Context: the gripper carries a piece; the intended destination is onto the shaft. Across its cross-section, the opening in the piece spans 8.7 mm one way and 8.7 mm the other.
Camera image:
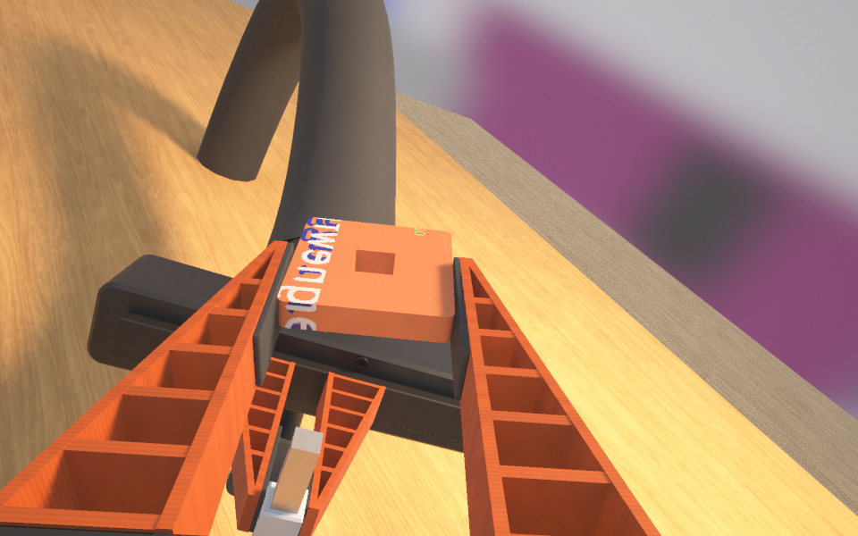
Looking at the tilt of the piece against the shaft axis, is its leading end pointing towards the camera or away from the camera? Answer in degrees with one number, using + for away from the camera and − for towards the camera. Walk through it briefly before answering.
If it were straight, the piece would be seen about 62° from end-on
It's seen about 55° from end-on
Its tail end leans 62 - 55 = 7° towards the camera, so its leading end points away from the camera
So: 7
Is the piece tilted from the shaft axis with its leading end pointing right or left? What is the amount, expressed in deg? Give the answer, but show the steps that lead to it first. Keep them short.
Leading end at (372, 287)
10 mm back along its center line: (375, 248)
If it were straight, that would be at (386, 248)
The difference has a component of 10.6 px left
At about 4.71 px/mm, that's 10.6 / 4.71 = 2.3 mm
Its tail end leans asin(2.3 / 10) = 13° that way, so its leading end points right
So: right, 13°
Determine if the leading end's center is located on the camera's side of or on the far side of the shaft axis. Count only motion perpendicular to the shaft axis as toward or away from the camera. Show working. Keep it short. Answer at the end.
Leading end at (372, 287), shaft at (307, 440)
Gap along the axis ≈ 37.8 mm
Pushed straight on, it lands at (326, 412)
Its miss has a component of 31.8 px away from the camera
Scale that way ≈ 2.96 px/mm
Offset = 31.8 / 2.96 = 10.7 mm
So: far side
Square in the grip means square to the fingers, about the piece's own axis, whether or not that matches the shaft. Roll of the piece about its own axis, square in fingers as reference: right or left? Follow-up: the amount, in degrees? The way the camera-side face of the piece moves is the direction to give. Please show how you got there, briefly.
Across its leading end, its midline runs from (294, 279) to (448, 294)
Square in the fingers, that would run from (294, 280) to (448, 293)
So it's rolled about 1° left
So: left, 1°
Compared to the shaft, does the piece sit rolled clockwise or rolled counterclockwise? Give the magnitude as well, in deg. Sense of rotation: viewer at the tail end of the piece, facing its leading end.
clockwise, 1°
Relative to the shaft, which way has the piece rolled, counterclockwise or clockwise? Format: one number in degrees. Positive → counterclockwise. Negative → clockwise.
-1
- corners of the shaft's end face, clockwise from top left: (295, 426), (323, 433), (319, 454), (291, 447)
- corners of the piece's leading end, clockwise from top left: (308, 240), (447, 254), (450, 344), (276, 328)
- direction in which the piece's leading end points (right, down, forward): [-0.11, 0.84, 0.53]
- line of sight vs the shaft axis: 46°
